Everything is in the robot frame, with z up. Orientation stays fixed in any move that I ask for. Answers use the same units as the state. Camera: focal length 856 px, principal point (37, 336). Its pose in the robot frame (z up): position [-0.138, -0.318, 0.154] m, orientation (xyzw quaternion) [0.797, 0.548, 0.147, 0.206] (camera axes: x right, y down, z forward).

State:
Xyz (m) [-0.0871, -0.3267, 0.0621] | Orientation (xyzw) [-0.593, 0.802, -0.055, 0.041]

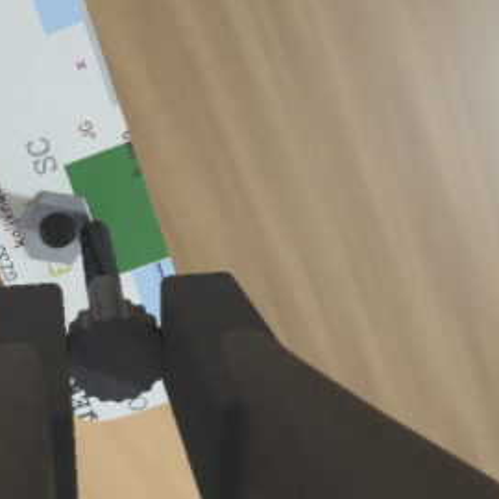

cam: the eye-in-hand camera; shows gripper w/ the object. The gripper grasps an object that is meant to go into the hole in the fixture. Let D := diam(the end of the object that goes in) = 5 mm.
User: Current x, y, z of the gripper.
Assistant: [-0.0871, -0.3267, 0.0621]
